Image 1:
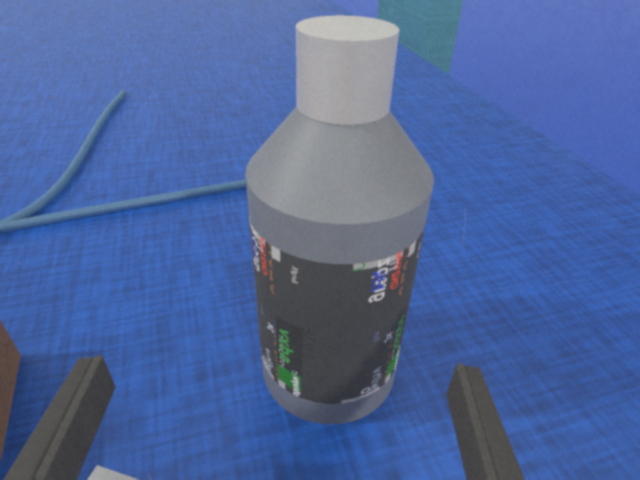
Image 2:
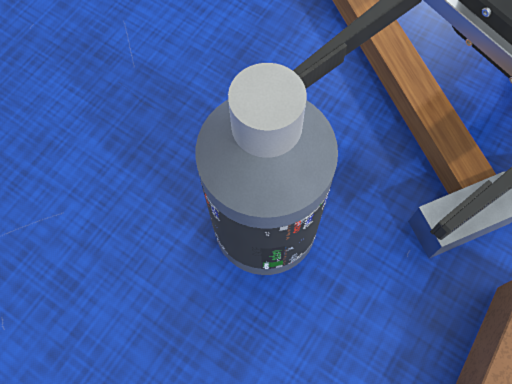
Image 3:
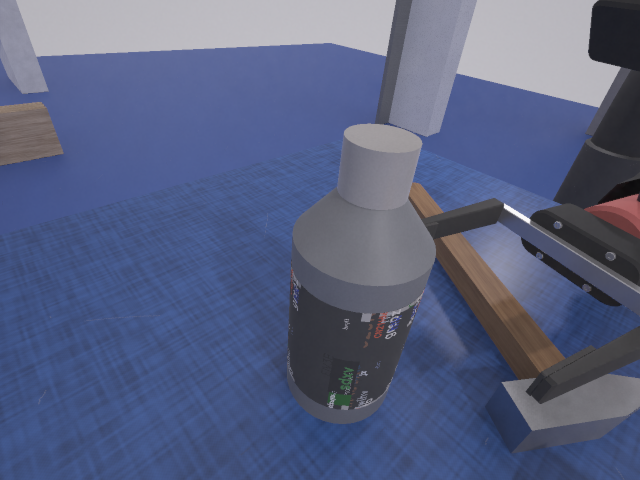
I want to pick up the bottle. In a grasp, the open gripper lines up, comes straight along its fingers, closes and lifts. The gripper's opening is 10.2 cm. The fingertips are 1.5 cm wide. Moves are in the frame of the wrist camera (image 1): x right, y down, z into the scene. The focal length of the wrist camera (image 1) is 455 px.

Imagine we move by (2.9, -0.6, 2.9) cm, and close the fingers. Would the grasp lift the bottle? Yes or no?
No

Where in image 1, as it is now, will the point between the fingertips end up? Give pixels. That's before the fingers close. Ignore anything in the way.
(367, 335)

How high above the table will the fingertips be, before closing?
4.8 cm
